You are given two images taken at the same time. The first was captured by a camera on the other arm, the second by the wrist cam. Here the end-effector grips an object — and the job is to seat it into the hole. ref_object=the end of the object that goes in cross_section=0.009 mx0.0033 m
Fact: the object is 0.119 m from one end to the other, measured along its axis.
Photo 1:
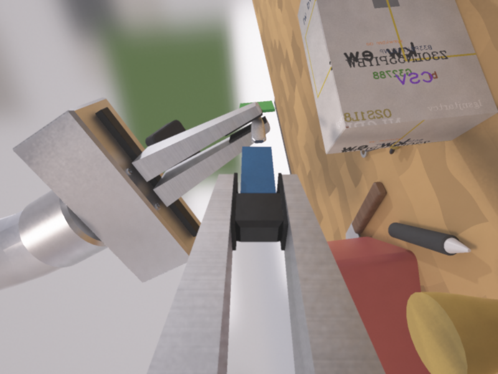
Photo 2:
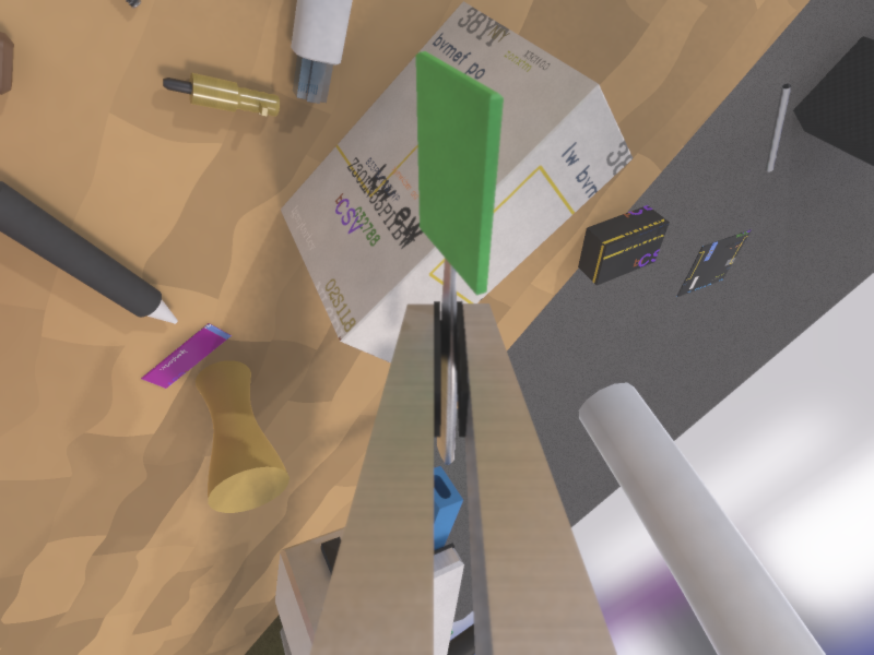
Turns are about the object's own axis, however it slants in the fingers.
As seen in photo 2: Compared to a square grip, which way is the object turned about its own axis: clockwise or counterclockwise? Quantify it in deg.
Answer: counterclockwise, 24 degrees
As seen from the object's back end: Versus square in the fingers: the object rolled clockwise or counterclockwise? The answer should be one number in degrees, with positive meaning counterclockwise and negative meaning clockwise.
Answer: 24
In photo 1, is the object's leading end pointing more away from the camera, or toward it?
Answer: toward
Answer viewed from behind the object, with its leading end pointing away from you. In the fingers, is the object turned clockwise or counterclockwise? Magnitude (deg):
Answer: counterclockwise, 24 degrees
